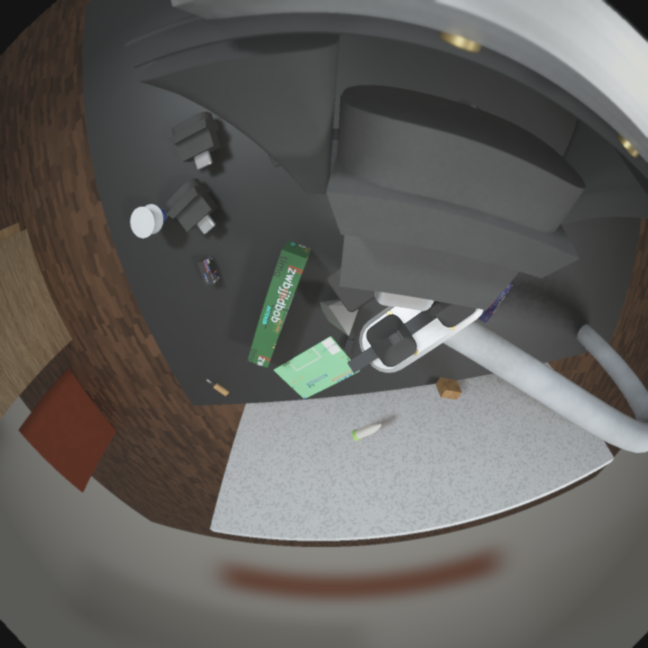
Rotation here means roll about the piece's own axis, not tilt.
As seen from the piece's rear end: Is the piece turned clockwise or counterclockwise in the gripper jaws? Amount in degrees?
Clockwise, 6°
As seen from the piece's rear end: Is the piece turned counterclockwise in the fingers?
No
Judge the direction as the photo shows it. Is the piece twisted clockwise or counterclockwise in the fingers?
Clockwise
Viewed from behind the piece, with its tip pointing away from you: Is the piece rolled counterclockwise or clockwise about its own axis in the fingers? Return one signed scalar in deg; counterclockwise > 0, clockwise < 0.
-6
